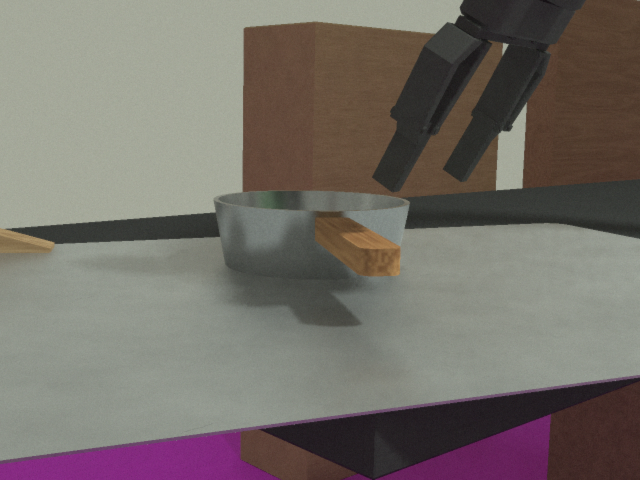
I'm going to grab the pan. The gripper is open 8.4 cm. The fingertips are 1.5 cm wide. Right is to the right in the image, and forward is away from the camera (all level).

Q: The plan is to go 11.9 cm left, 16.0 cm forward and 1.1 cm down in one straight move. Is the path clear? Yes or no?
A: Yes
